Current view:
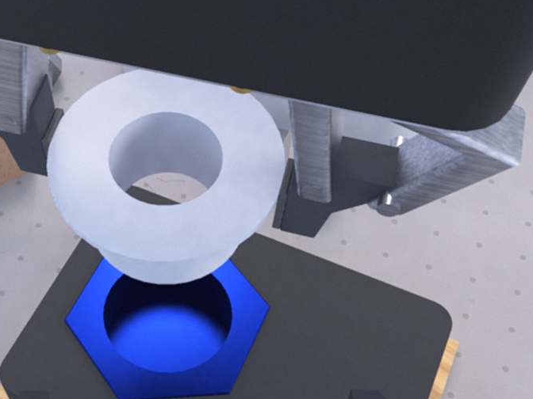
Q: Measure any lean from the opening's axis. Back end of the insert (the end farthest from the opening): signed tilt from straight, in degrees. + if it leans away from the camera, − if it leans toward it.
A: -3.3°

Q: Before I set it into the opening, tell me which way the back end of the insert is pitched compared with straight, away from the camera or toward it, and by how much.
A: Toward the camera by 3.3°
